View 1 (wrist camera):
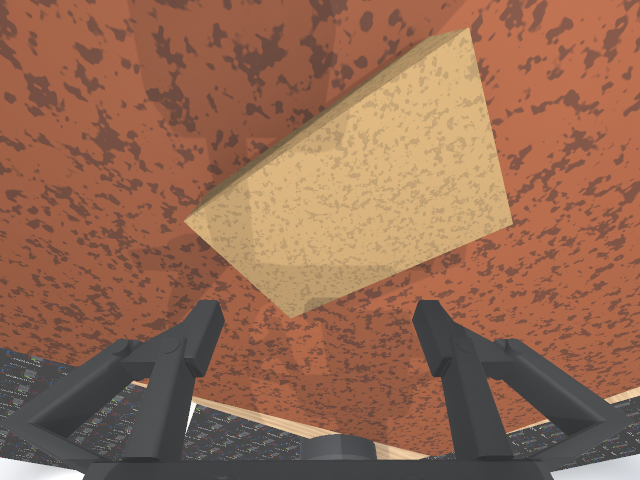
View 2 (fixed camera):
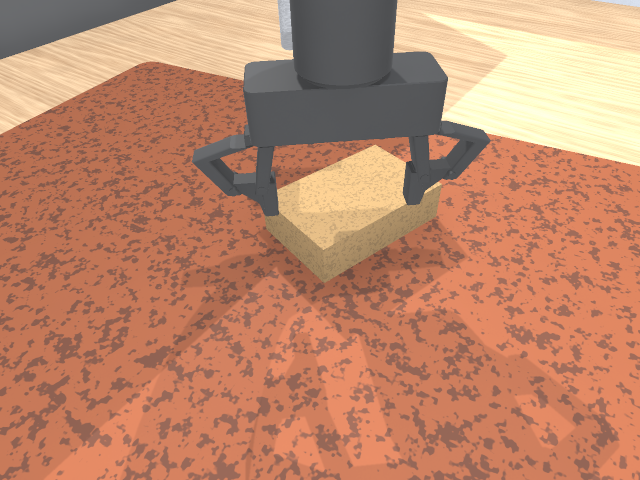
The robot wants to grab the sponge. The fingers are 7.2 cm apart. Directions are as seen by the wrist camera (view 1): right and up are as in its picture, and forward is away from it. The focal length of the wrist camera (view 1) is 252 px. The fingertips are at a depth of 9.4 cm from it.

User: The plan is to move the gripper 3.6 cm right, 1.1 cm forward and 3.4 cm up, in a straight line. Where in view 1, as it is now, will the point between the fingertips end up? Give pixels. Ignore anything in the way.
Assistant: [405, 222]

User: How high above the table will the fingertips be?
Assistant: 1.3 cm

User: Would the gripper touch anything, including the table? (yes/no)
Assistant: yes

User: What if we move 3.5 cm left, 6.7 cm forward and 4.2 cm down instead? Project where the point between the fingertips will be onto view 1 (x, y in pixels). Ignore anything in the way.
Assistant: [264, 346]

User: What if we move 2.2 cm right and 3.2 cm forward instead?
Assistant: [362, 292]

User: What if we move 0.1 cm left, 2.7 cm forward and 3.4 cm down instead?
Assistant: [317, 366]

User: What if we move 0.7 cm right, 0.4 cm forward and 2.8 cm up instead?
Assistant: [335, 236]

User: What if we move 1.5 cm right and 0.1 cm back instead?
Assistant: [359, 311]

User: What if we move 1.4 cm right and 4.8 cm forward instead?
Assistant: [343, 286]
